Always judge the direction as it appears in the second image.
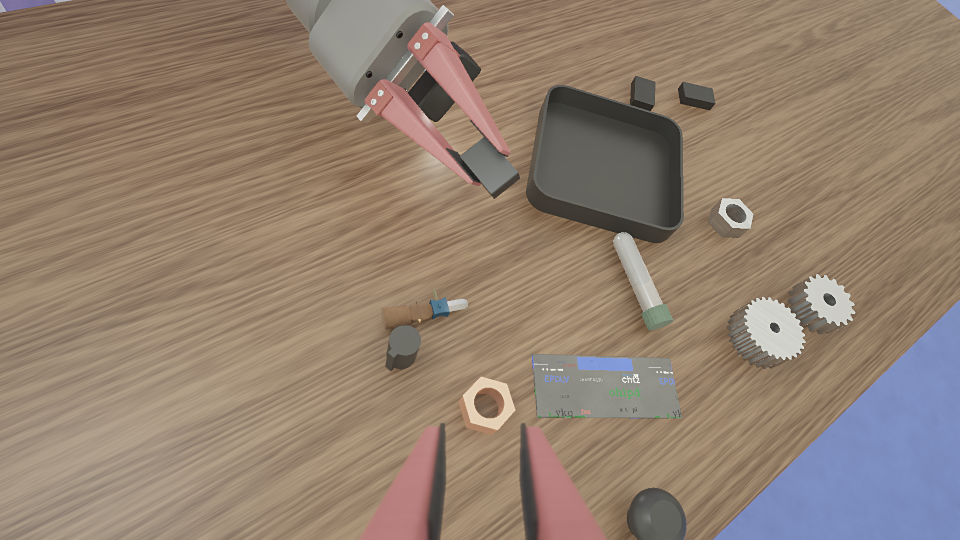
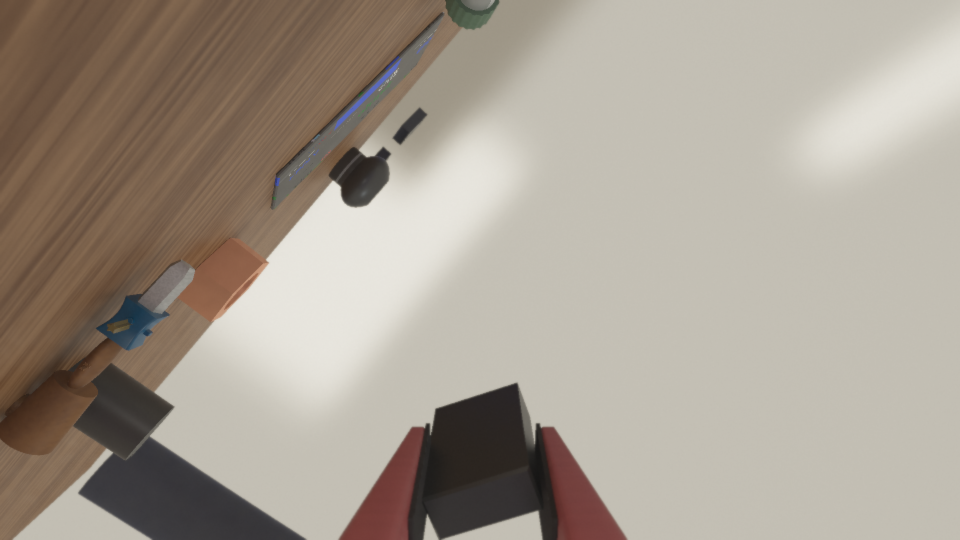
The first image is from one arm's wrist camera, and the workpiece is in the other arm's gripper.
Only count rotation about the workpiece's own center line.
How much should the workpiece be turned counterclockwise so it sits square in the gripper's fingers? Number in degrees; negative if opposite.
-19
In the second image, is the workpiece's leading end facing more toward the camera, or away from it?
Away
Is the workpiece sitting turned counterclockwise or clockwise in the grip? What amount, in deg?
19 degrees counterclockwise
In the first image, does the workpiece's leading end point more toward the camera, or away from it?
Toward
